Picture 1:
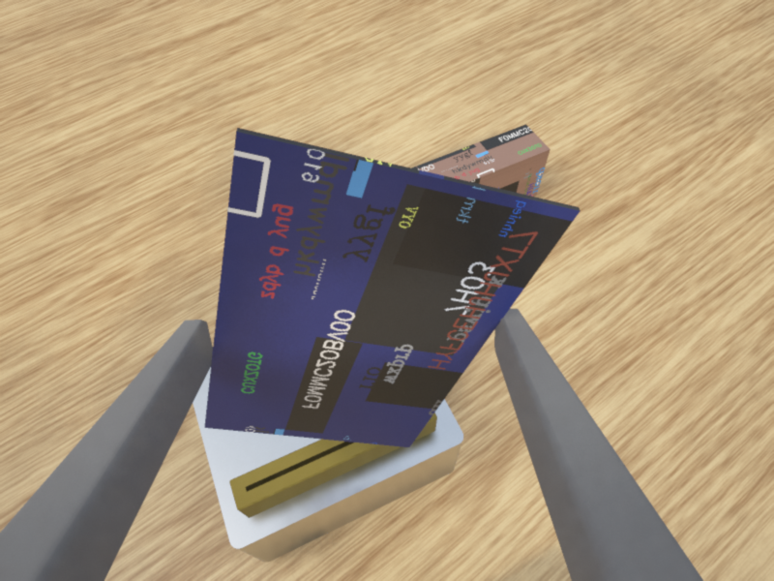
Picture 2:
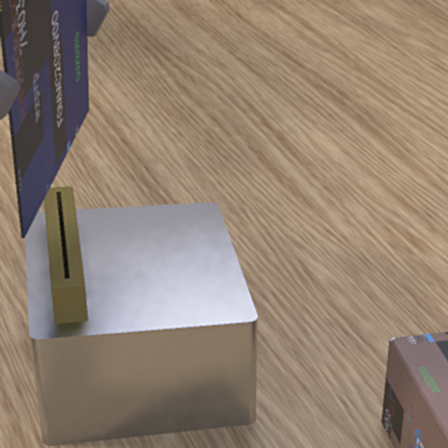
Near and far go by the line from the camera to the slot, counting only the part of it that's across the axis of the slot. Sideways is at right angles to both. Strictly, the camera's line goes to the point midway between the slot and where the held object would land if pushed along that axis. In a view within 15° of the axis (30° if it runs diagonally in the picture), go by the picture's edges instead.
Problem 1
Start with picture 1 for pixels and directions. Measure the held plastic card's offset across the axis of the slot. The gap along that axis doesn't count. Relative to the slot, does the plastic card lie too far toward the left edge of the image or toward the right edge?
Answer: It lies too far toward the left edge.

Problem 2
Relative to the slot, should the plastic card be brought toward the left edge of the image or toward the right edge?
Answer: It should be brought toward the right edge.

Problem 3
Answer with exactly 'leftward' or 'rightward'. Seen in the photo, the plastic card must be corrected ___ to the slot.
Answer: rightward

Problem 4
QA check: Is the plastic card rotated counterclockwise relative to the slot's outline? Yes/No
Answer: No

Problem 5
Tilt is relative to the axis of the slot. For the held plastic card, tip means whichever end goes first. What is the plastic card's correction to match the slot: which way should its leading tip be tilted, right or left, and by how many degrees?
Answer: Right, 21 degrees

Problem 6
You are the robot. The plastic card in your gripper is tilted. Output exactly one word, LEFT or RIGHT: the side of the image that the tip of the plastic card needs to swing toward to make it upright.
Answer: RIGHT
